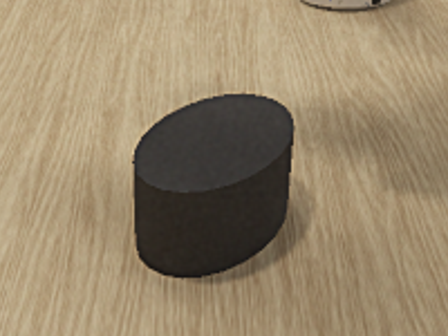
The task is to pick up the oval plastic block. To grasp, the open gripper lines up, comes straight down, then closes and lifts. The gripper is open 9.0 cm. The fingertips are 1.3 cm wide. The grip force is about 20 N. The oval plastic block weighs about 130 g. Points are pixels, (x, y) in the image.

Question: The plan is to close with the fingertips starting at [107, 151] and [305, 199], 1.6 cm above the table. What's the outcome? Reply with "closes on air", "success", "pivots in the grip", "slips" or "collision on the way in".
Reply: success
